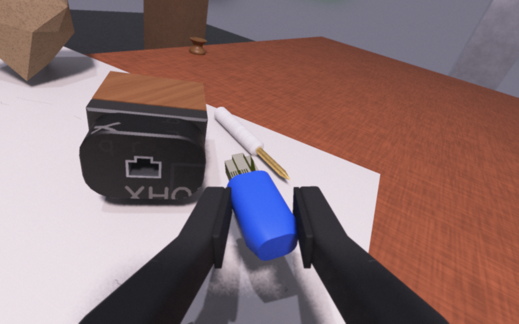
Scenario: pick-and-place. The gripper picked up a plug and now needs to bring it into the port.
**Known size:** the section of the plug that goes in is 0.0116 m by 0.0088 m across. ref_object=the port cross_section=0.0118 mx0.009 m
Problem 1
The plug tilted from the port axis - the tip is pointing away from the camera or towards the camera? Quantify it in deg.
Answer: 0°

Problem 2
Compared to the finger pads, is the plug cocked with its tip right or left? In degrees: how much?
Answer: left, 20°

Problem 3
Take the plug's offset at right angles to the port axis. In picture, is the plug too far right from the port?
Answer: Yes

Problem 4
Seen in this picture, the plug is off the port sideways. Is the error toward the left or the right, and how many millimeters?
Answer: Toward the right, 39.1 mm

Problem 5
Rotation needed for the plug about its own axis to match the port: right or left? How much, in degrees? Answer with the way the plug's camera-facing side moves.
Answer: right, 13°

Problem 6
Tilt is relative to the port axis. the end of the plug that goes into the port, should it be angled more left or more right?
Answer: right

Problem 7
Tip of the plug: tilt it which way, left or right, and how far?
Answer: 8° to the right

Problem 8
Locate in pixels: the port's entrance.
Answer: [143, 169]

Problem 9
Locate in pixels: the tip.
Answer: [237, 163]

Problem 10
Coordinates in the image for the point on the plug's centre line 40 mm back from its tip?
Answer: [271, 233]

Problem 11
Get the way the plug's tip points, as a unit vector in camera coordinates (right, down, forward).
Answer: [-0.34, -0.57, 0.75]

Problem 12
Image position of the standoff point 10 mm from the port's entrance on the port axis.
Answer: [140, 184]

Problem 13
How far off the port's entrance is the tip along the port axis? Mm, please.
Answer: 3.4 mm

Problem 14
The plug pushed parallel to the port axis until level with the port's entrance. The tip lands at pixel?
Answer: [236, 159]

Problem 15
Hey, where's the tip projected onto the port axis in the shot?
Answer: [142, 174]
